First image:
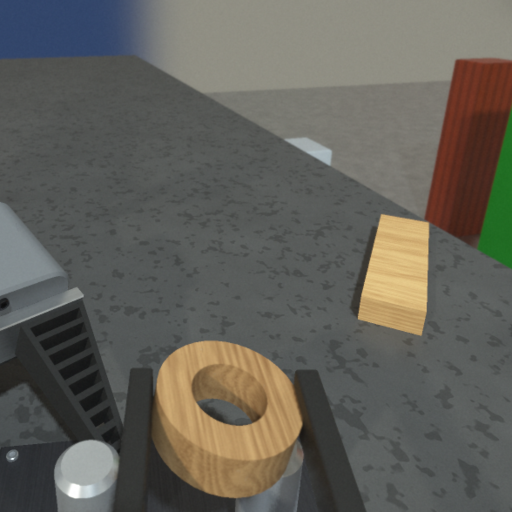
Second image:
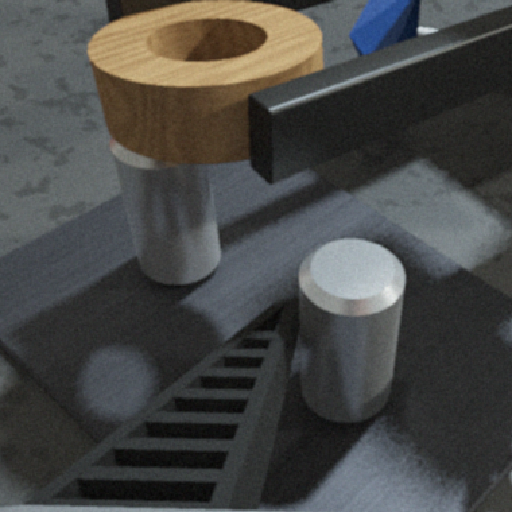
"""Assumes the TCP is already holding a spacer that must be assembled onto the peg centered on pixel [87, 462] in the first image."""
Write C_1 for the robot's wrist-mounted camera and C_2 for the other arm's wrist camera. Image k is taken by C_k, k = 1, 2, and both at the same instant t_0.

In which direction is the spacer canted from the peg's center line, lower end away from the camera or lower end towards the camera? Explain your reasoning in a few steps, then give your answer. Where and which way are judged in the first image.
Lower end at (219, 428)
10 mm back along its center line: (226, 402)
If it were straight, that would be at (220, 400)
The difference has a component of 1.7 px towards the camera
At about 2.88 px/mm, that's 1.7 / 2.88 = 0.6 mm
Its top leans asin(0.6 / 10) = 3° that way, so its lower end points away from the camera
=> Away
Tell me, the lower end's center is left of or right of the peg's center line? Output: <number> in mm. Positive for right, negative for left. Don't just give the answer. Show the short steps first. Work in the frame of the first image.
Lower end at (219, 428), peg at (87, 462)
Gap along the axis ≈ 11.5 mm
Pushed straight on, it lands at (218, 459)
Its miss has a component of 131.1 px right
Scale that way ≈ 3.51 px/mm
Offset = 131.1 / 3.51 = 37.4 mm
=> +37.4
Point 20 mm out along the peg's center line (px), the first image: (82, 407)
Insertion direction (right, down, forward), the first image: [0.00, 0.94, 0.35]
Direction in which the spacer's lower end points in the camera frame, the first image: [-0.15, 0.91, 0.39]
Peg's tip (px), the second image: (352, 267)
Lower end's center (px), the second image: (218, 112)
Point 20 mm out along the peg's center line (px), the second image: (357, 176)
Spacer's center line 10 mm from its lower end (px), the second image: (210, 58)
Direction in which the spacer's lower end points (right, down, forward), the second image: [-0.01, 0.76, 0.66]
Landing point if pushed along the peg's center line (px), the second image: (224, 162)
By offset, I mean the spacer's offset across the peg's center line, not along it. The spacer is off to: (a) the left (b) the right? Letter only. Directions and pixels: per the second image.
a
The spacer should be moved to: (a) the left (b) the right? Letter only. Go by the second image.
b
